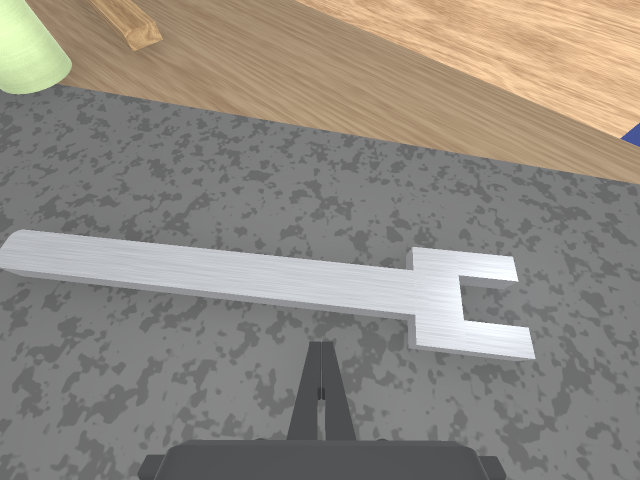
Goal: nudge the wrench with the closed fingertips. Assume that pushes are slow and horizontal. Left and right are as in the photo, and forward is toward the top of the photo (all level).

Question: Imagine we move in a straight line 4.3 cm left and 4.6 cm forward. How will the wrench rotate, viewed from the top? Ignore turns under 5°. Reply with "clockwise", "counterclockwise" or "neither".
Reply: neither

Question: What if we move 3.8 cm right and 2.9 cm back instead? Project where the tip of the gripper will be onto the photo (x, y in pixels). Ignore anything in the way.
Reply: (405, 414)
